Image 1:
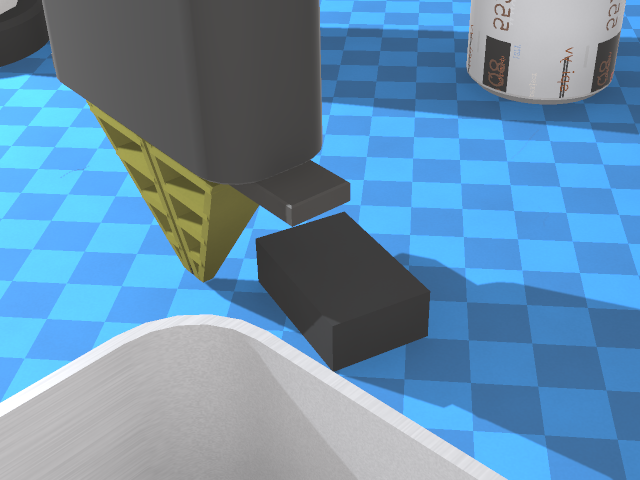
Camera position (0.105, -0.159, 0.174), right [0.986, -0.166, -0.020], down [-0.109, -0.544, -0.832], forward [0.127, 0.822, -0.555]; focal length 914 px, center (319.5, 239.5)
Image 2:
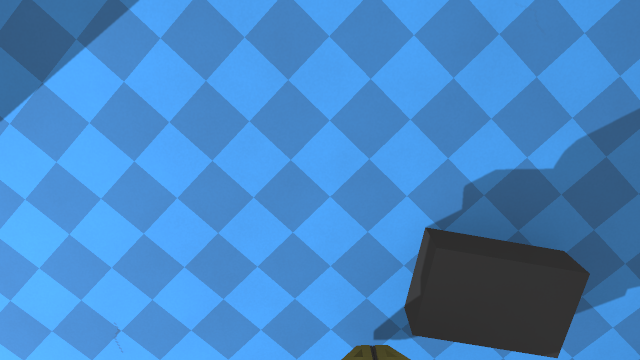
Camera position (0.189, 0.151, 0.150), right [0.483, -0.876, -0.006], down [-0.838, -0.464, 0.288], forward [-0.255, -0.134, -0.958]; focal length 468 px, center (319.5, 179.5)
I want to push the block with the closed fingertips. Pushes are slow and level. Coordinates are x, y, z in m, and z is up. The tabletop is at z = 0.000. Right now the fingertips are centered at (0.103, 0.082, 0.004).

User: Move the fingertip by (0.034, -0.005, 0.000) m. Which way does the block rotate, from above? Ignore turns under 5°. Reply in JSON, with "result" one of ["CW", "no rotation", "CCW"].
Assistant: {"result": "CW"}
